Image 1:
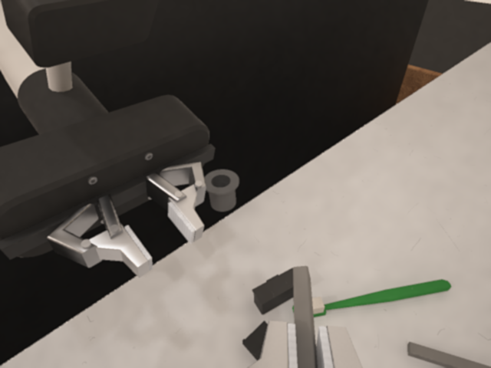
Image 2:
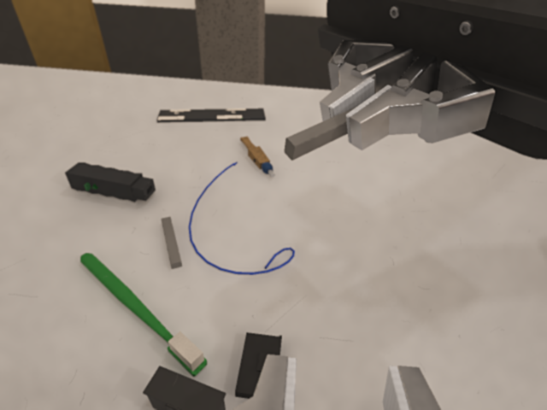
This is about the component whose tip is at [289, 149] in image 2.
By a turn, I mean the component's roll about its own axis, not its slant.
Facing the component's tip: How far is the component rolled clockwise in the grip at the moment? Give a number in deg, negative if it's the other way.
14
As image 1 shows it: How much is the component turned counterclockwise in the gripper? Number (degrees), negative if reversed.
14
